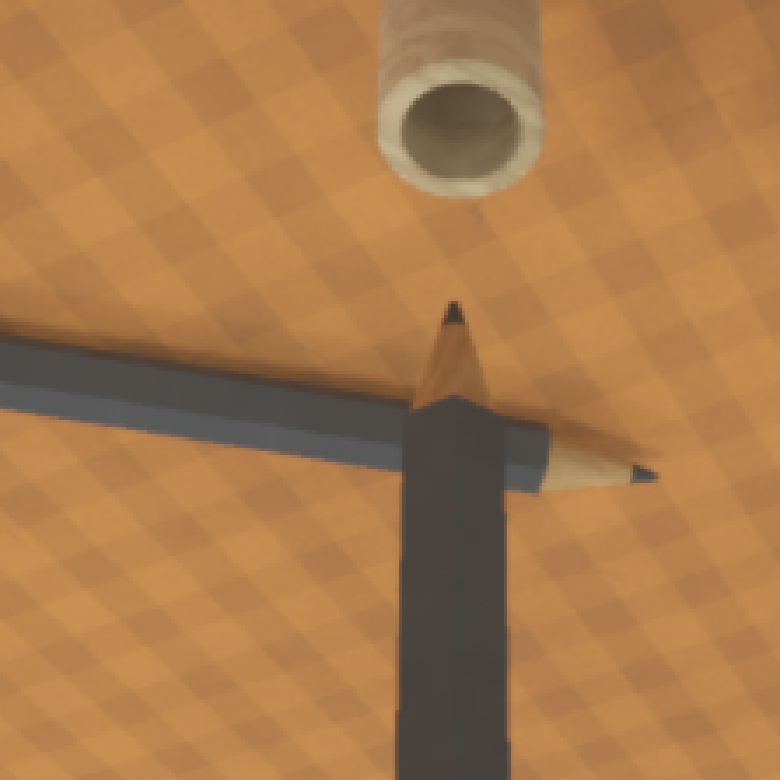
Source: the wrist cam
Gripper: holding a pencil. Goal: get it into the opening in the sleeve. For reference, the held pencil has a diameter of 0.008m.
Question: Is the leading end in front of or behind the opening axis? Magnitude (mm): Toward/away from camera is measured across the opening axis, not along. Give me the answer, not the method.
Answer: 0 mm

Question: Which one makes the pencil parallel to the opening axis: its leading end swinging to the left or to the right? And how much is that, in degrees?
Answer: 0°

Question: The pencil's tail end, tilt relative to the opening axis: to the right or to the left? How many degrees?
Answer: 0°
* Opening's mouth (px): (461, 134)
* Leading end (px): (454, 304)
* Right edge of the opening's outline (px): (521, 134)
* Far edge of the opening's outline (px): (461, 182)
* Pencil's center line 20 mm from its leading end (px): (453, 511)
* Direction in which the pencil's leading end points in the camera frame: [0.00, -0.81, 0.58]

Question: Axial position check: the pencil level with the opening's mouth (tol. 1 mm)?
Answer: No
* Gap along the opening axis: 19 mm
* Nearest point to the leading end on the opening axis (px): (462, 307)
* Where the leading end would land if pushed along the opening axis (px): (453, 131)
